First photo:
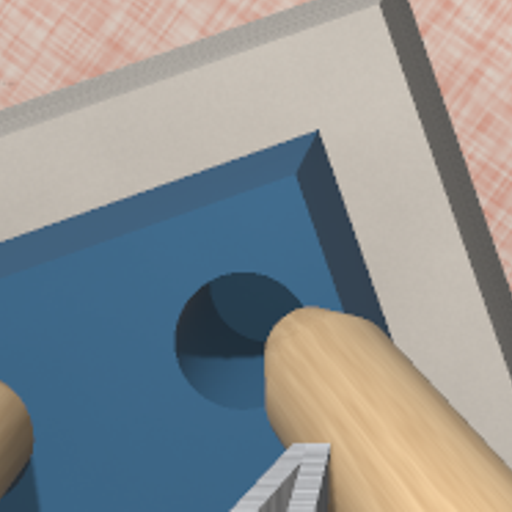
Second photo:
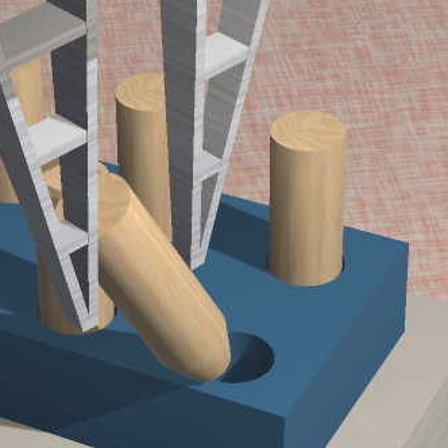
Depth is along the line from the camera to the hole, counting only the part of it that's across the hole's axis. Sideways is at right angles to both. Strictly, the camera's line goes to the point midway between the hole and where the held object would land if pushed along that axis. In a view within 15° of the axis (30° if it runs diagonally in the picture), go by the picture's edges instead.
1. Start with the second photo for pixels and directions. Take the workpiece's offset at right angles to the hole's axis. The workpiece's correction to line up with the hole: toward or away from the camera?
Away

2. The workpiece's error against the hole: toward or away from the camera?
Toward

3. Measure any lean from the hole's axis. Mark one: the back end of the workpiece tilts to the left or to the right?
left

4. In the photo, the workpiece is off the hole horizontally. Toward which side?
The left side

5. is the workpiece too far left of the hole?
yes

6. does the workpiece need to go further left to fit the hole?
no

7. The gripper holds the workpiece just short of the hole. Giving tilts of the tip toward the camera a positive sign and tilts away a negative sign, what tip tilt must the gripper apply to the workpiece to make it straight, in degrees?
+16.8°
